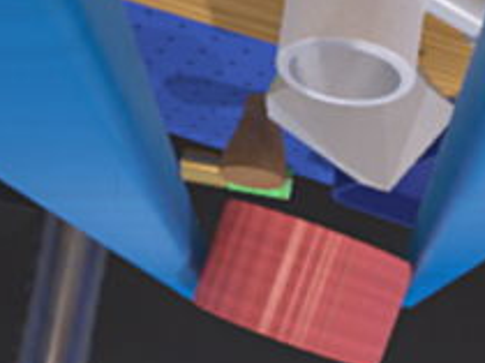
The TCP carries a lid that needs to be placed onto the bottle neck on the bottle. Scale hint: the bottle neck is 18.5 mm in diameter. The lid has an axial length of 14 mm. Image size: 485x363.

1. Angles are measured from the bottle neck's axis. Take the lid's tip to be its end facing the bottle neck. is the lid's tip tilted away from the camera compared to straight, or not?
no

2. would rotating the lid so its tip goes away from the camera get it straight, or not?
yes

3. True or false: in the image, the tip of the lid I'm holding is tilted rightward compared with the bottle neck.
True
